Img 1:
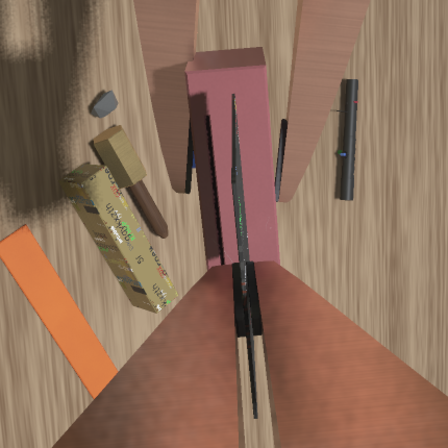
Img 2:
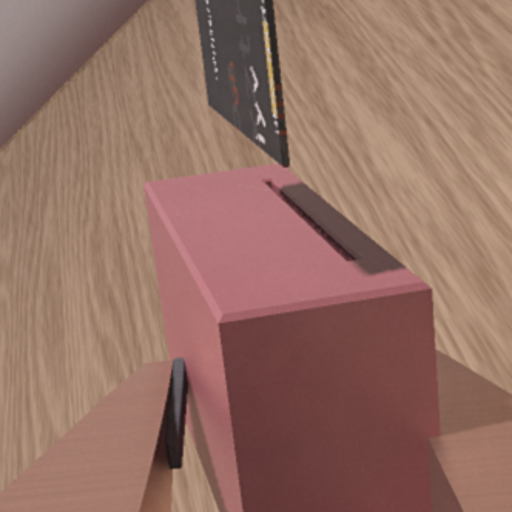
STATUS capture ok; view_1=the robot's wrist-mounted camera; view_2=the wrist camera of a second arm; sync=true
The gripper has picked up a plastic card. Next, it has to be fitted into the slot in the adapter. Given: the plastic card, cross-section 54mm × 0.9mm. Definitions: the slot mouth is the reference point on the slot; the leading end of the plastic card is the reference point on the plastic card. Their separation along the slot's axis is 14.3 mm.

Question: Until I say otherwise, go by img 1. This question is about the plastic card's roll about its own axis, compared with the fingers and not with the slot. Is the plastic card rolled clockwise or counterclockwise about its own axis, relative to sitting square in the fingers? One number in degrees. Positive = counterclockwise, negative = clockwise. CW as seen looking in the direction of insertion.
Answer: 0
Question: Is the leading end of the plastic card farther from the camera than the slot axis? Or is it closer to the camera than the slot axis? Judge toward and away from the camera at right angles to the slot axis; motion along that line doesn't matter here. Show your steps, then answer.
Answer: Img 1: tip at (241, 182), slot at (215, 199)
Img 2: tip at (243, 132), slot at (304, 213)
Let g be the gap along the axis, d the offset away from img 1's camera, and s the offset to the right in img 1
s ≈ 7.9 mm
In img 1 it looks -5.5 mm out along the axis: 0.32 g + 0.95 d - 0.05 s = -5.5
In img 2 it looks 11.3 mm out along the axis: 0.97 g + 0.23 d - 0.02 s = 11.3
Solving: g = 14.2 mm, d = -10.2 mm
Answer: Closer
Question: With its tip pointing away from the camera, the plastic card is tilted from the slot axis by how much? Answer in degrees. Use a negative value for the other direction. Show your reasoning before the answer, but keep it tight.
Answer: If it were straight, the plastic card would be seen about 17° from end-on
It's seen about 17° from end-on
Its rear end leans 17 - 17 = 0°
Answer: 0
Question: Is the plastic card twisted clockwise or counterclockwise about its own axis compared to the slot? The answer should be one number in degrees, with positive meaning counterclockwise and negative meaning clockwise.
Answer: 0
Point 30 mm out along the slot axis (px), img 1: (213, 232)
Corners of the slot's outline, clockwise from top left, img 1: (205, 119), (209, 119), (225, 272), (221, 272)
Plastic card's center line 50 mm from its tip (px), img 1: (243, 244)
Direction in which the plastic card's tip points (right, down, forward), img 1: [-0.03, -0.41, 0.91]
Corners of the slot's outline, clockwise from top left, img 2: (265, 180), (272, 179), (356, 256), (346, 258)
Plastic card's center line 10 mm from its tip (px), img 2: (233, 54)
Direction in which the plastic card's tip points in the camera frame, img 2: [0.09, 0.92, 0.38]
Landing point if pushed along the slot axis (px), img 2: (255, 237)
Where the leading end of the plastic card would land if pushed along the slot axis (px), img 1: (241, 169)
